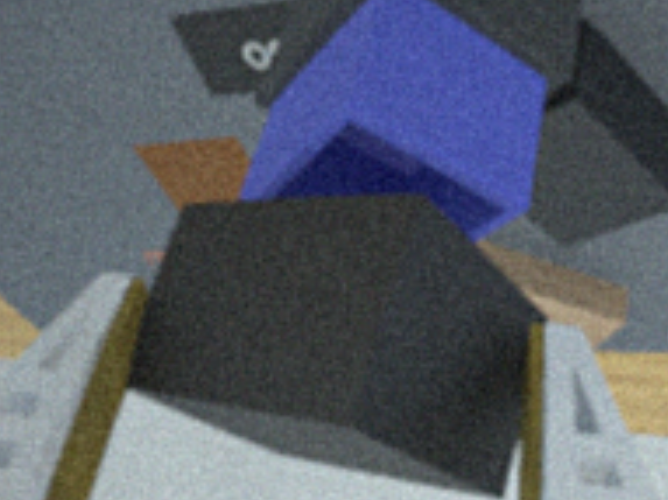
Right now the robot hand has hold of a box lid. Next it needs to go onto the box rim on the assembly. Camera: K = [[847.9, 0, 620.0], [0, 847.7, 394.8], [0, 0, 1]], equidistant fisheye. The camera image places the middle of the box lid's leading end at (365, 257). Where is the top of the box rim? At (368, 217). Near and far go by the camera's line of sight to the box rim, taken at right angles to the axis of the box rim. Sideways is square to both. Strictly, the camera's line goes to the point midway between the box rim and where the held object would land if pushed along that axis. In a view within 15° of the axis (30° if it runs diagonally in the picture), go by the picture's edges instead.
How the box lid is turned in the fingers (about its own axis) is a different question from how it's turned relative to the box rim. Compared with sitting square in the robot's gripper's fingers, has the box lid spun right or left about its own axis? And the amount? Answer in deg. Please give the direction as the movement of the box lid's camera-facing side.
Left, 33°
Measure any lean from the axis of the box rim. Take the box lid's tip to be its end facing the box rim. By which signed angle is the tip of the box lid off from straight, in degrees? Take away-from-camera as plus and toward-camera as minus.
-12°
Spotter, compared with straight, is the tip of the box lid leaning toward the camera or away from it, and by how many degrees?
Toward the camera, 12°
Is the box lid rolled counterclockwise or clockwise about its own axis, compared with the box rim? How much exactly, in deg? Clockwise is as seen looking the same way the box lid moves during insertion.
Clockwise, 25°
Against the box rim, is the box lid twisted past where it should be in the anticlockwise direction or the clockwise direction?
clockwise
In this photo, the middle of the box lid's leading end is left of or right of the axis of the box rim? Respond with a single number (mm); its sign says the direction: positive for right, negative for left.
0.9
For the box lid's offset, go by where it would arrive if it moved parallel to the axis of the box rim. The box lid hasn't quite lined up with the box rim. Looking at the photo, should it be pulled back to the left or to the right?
It should be pulled back to the left.
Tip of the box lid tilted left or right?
Right
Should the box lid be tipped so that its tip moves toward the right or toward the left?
Its tip should move toward the left.
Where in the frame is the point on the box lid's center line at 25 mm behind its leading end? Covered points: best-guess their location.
(308, 438)
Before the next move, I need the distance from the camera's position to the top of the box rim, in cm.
12.0 cm
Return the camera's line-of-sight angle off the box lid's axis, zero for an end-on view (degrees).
71°
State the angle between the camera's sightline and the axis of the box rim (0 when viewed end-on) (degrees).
56°
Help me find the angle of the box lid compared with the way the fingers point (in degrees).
27°
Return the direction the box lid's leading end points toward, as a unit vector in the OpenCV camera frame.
[0.21, -0.94, 0.25]
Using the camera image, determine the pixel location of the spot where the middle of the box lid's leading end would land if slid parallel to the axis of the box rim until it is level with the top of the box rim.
(376, 210)
